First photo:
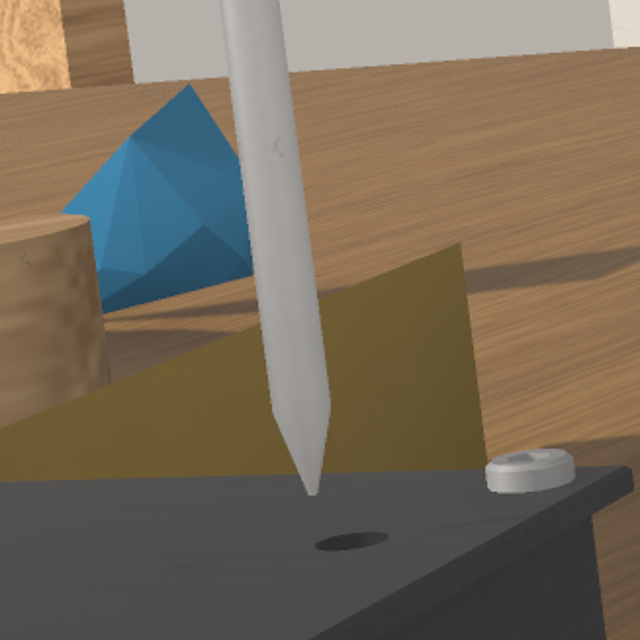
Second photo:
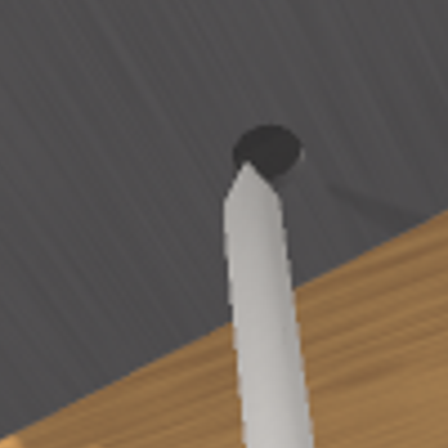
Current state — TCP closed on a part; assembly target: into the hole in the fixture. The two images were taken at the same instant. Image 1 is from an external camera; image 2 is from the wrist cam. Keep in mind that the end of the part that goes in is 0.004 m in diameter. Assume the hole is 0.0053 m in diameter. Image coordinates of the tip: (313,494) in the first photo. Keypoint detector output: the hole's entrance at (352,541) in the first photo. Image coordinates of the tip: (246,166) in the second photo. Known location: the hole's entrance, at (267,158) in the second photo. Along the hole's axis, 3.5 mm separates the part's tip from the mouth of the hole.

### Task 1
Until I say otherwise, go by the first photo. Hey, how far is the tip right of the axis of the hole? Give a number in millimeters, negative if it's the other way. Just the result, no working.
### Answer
-2

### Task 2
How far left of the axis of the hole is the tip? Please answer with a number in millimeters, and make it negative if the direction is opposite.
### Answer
2
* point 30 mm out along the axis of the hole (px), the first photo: (296,106)
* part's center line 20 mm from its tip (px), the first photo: (275,205)
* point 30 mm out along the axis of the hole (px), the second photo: (300,400)
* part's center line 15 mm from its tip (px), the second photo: (260,280)
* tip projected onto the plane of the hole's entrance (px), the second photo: (243,142)
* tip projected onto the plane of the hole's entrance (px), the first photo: (319,545)
